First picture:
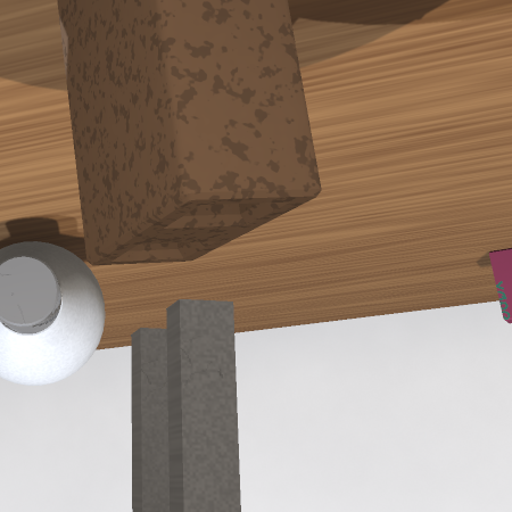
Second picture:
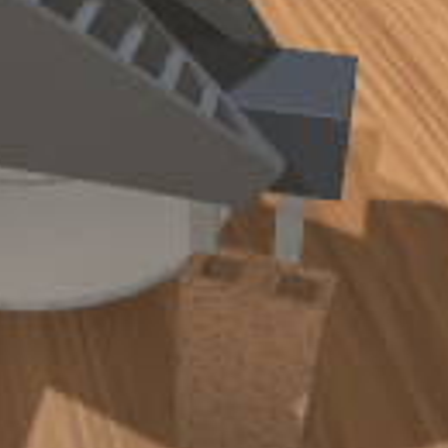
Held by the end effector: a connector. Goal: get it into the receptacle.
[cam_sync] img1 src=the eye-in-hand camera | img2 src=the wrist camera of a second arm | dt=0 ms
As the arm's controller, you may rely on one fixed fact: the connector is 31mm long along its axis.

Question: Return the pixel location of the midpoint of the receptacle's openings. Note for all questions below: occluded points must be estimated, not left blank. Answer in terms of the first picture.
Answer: (191,235)

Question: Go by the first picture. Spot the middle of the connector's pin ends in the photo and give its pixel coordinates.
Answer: (176,319)

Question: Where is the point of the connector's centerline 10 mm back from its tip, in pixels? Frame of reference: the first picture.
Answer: (179,460)

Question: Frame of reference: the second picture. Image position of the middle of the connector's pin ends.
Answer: (245,248)

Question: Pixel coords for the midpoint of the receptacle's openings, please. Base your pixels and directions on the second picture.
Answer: (260,274)

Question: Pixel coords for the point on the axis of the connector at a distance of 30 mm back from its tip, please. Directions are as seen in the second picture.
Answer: (251,80)

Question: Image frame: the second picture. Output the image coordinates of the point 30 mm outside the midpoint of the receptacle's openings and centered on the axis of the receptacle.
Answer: (277,102)

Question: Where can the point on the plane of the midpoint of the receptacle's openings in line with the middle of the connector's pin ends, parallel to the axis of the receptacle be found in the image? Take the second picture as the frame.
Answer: (242,283)

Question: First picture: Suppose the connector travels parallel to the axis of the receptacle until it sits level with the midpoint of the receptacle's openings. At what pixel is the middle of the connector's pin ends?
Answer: (164,230)

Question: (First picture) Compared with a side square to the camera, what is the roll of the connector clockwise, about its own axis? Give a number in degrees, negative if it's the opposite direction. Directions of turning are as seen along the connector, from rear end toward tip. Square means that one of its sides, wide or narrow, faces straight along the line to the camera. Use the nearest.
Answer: 14

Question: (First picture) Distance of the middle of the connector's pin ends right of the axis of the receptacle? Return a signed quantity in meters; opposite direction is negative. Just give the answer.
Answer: -0.0019

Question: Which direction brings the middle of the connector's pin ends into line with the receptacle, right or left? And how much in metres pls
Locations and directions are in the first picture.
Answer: right, 0.0019 m

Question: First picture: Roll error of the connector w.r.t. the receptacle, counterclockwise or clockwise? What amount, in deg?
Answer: counterclockwise, 8 degrees

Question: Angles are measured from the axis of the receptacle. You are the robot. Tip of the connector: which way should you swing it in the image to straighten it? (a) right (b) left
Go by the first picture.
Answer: b

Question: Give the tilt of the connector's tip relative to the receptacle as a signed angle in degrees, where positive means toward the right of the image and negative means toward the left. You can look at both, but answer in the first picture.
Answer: +6°

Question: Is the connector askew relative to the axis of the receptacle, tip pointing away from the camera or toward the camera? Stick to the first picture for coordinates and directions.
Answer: away

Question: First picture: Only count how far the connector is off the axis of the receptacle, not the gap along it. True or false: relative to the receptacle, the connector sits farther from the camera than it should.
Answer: False

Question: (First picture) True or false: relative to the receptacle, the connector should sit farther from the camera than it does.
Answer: True
